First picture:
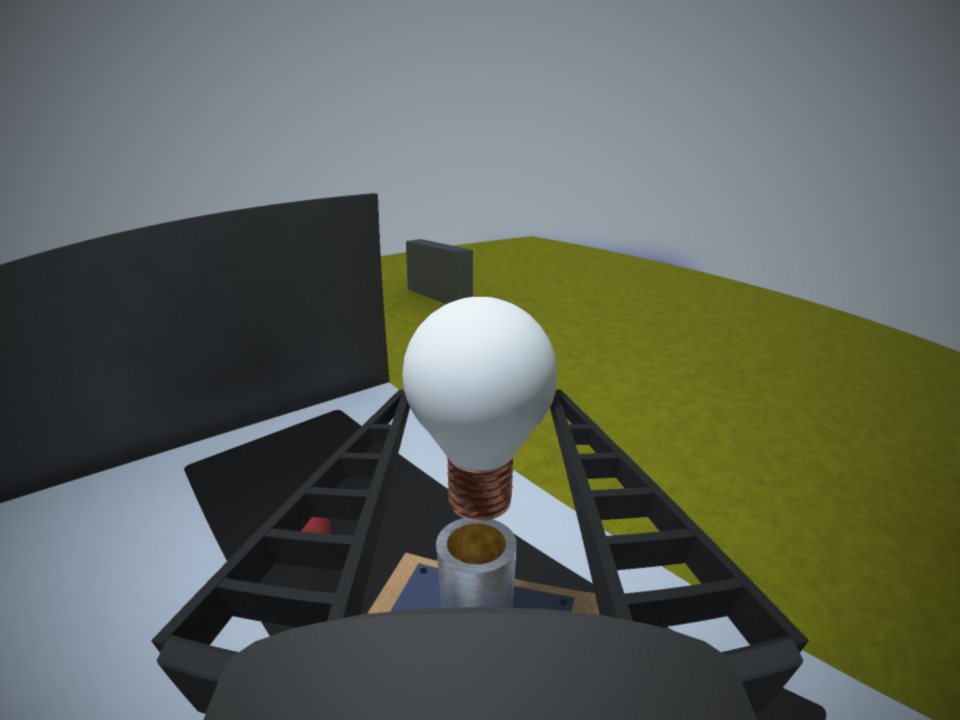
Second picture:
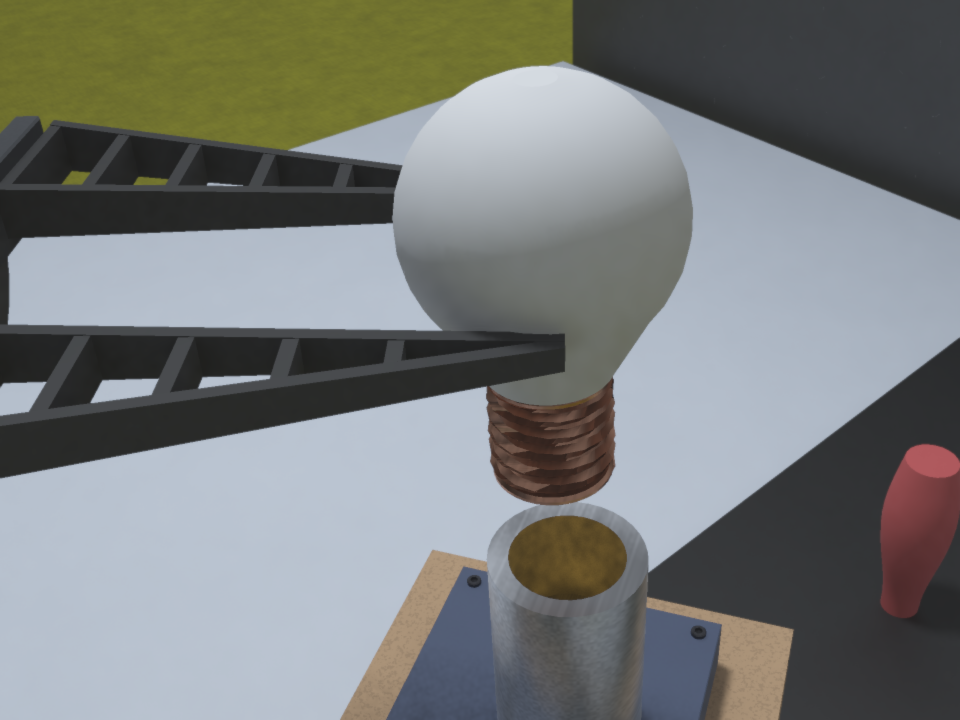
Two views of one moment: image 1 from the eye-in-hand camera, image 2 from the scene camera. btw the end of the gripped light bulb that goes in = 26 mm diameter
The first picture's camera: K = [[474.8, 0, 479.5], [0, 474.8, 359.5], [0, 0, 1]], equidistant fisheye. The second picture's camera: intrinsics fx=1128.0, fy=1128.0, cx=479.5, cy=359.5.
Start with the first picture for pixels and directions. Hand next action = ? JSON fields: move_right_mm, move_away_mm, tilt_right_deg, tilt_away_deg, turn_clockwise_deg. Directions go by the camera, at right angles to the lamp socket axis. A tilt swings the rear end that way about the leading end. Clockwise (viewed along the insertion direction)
{"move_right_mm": -1.7, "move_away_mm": 2.8, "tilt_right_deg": 0, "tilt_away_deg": 1, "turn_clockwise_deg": 0}
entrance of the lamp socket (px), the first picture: (476, 543)
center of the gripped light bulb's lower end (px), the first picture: (480, 501)
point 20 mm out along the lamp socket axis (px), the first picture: (476, 510)
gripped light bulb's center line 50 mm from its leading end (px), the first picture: (480, 393)
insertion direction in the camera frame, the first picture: [0.00, 0.92, 0.39]
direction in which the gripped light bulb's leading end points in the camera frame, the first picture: [0.00, 0.91, 0.41]
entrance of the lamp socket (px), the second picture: (567, 556)
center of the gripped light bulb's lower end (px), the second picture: (553, 467)
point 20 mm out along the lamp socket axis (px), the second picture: (566, 488)
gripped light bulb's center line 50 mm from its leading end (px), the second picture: (543, 257)
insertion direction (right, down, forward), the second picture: [0.05, 0.82, 0.57]
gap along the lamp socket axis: 2.73 cm
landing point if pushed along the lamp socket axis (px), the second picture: (554, 561)
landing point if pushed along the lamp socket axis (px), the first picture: (480, 547)
